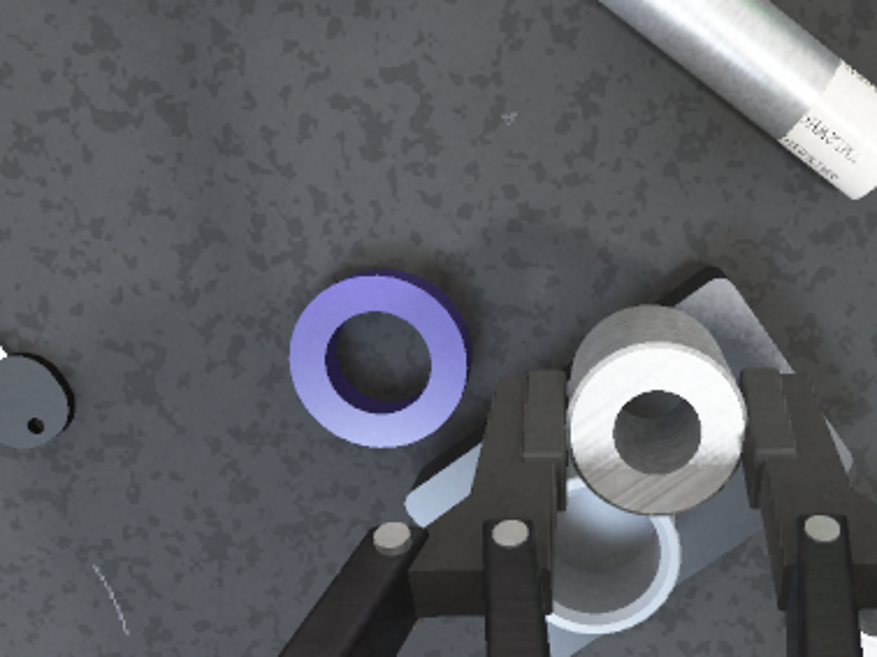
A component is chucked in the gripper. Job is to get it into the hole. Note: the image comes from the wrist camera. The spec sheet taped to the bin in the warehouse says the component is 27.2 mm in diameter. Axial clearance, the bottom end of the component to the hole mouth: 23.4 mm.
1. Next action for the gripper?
Shift the component 11.7 mm left and 42.8 mm away from the camera. Then push it straight in.
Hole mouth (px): [595, 557]
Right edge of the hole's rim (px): [661, 553]
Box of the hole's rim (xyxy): [528, 494, 661, 617]
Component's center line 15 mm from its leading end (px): [652, 406]
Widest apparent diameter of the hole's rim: 133 px
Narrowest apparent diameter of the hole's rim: 122 px
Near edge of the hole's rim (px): [591, 494]
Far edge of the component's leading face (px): [651, 455]
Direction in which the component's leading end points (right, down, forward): [-0.02, -0.27, 0.96]
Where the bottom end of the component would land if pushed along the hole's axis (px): [643, 352]
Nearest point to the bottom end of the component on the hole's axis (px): [594, 609]
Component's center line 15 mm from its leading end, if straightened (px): [652, 405]
